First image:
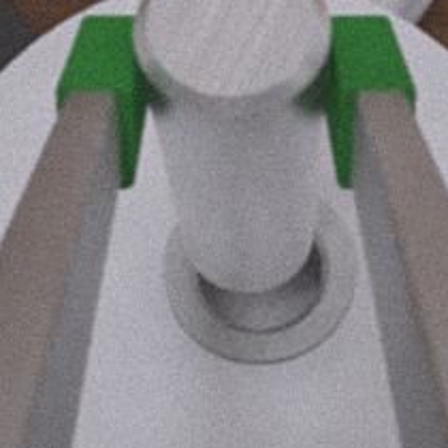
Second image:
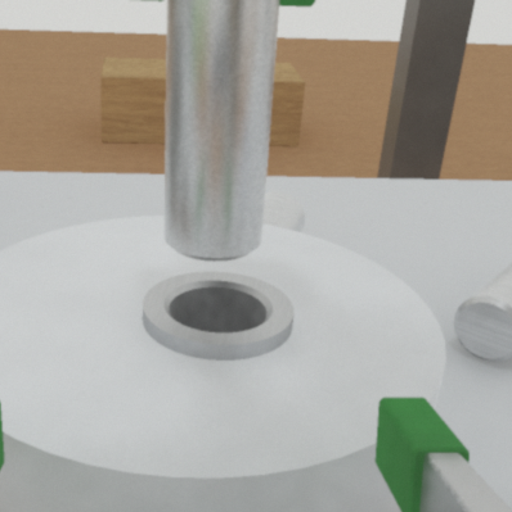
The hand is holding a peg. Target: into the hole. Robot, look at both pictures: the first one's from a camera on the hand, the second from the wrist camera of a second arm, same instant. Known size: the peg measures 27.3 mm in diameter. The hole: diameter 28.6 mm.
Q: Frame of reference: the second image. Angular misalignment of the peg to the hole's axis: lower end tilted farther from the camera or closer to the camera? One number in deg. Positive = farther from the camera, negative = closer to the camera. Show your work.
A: Lower end at (212, 244)
50 mm back along its center line: (220, 61)
If it were straight, that would be at (222, 62)
The difference has a component of 0.7 px farther from the camera
At about 0.83 px/mm, that's 0.7 / 0.83 = 0.8 mm
Its tail end leans asin(0.8 / 50) = 1° that way, so its lower end points closer to the camera
=> -1
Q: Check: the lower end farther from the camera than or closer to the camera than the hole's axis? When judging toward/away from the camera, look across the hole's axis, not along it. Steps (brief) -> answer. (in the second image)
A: The second image: lower end at (212, 244), hole at (218, 305)
The first image: lower end at (248, 233), hole at (259, 267)
Let g be the gap along the axis, d the offset away from the second image's camera, and s the offset to the right in the second image
s ≈ -2.7 mm
In the second image it looks 17.0 mm out along the axis: 0.88 g + 0.48 d = 17.0
In the first image it looks 7.3 mm out along the axis: 0.27 g + 0.91 d - 0.32 s = 7.3
Solving: g = 18.4 mm, d = 1.6 mm
=> Farther
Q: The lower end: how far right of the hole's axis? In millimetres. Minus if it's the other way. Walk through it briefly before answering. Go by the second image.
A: Lower end at (212, 244), hole at (218, 305)
Gap along the axis ≈ 18.6 mm
Pushed straight in, it lands at (209, 302)
Its miss has a component of 9.3 px left
Scale that way ≈ 3.43 px/mm
Offset = 9.3 / 3.43 = 2.7 mm
=> -2.7
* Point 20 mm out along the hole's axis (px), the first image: (258, 241)
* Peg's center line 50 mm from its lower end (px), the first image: (240, 140)
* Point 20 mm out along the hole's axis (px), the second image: (222, 242)
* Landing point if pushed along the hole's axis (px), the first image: (250, 257)
